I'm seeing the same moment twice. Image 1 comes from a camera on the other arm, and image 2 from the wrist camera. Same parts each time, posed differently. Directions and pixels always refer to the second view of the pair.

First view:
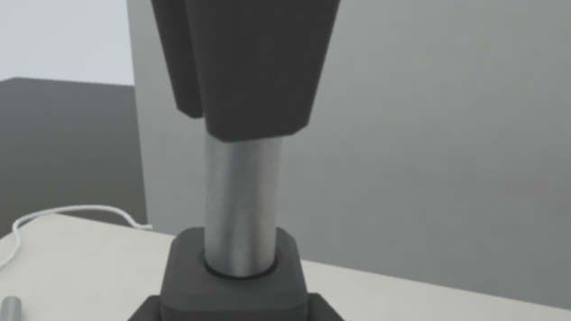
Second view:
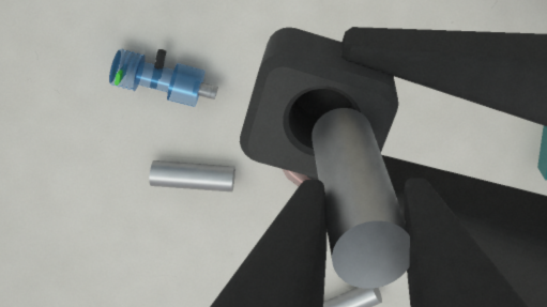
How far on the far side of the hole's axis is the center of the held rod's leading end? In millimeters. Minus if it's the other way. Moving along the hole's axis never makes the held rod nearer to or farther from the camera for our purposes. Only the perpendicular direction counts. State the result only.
2
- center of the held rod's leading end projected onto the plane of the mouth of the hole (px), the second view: (342,129)

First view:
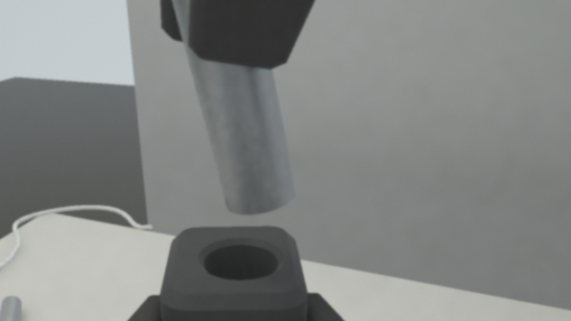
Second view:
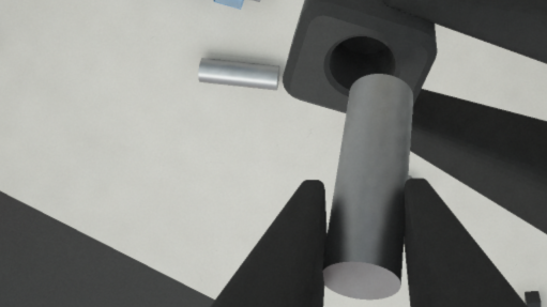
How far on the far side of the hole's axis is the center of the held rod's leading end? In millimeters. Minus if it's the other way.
-3
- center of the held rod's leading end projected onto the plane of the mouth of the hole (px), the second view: (382,59)

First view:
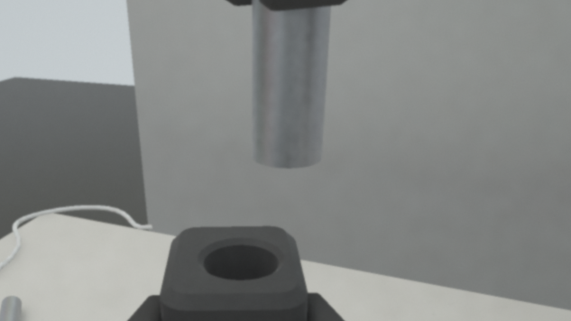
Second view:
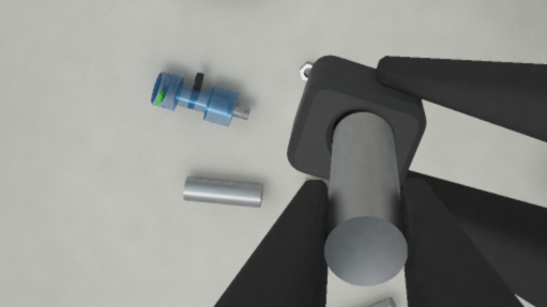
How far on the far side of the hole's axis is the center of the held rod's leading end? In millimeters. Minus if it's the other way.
-10
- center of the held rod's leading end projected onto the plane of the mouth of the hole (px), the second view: (362,104)

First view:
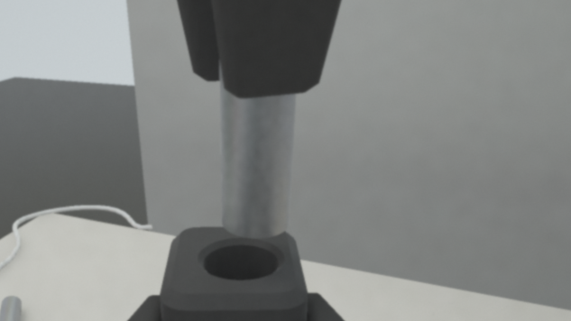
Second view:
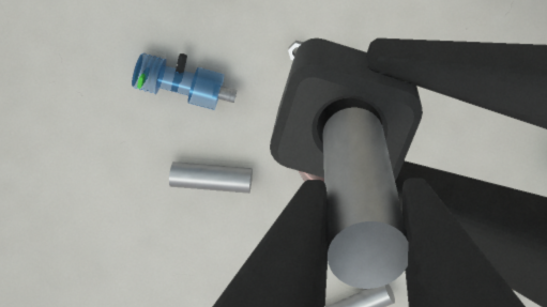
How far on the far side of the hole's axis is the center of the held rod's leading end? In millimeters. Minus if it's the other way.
-3
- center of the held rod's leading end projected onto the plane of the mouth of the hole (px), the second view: (353,119)
